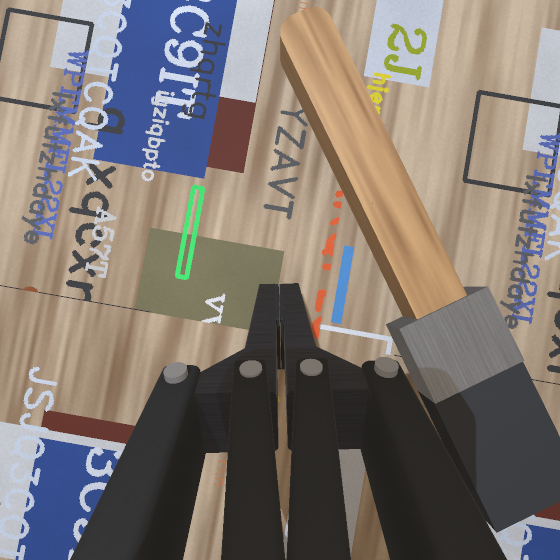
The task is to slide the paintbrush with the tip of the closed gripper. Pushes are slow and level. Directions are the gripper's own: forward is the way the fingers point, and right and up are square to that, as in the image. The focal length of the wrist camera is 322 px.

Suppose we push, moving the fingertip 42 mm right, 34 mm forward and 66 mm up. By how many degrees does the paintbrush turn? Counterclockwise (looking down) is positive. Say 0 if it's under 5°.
-19
